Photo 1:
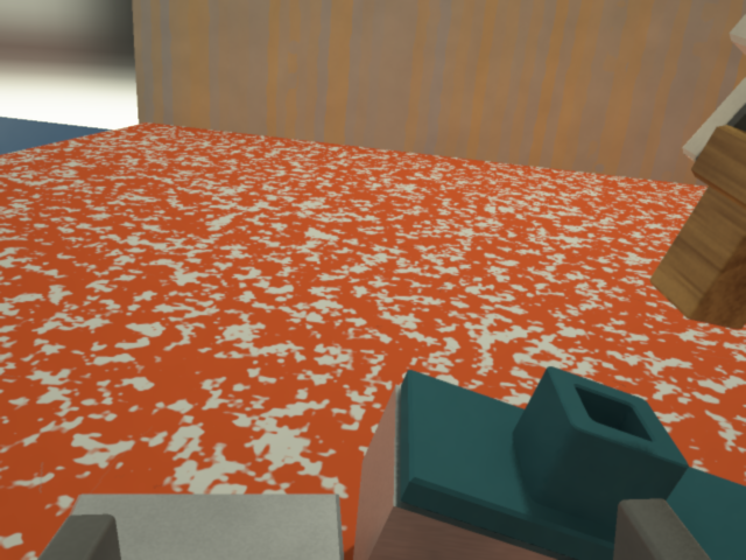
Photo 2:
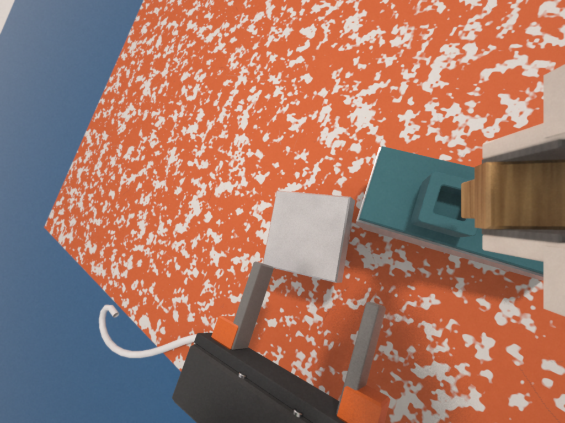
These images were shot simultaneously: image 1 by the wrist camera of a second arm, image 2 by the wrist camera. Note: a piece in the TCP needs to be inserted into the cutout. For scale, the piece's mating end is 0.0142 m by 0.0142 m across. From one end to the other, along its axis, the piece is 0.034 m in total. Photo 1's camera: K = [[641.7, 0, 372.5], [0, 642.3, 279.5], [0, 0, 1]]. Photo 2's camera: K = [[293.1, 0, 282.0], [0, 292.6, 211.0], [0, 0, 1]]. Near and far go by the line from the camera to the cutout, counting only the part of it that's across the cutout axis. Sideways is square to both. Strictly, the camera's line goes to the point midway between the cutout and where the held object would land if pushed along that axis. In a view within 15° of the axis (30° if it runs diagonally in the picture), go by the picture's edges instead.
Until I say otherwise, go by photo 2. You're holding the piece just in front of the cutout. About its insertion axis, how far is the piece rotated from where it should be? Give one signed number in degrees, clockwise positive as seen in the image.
-17°
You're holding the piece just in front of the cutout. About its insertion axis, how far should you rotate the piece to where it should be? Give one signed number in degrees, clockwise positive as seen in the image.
+17°
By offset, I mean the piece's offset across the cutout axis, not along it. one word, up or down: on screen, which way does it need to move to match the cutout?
up
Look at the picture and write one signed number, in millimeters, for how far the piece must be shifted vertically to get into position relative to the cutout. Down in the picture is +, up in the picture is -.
-3.1 mm
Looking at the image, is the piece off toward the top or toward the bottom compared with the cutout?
It's off toward the bottom of the image.
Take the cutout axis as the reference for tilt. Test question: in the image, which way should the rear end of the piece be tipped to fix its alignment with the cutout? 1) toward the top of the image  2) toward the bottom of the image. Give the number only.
1
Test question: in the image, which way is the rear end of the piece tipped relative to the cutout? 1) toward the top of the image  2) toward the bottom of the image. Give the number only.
2
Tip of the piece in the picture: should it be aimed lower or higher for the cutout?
lower
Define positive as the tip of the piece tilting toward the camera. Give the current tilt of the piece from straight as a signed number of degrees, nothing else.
-4
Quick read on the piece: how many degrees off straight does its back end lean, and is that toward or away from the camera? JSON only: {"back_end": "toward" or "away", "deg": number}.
{"back_end": "toward", "deg": 4}
